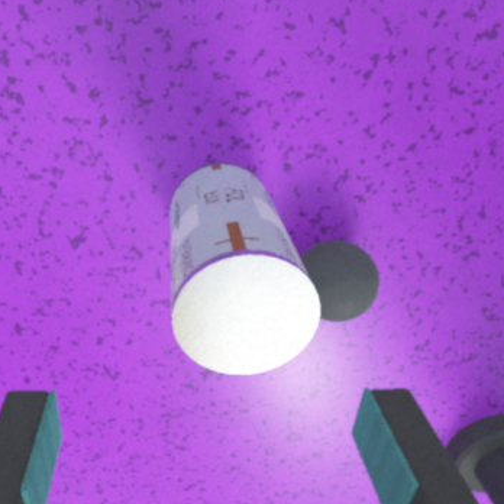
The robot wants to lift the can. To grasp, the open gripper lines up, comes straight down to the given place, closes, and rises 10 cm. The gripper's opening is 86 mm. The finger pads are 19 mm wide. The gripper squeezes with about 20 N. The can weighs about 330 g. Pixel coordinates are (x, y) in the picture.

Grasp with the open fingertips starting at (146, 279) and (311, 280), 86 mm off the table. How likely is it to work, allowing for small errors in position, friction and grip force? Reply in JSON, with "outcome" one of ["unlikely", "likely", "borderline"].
{"outcome": "likely"}
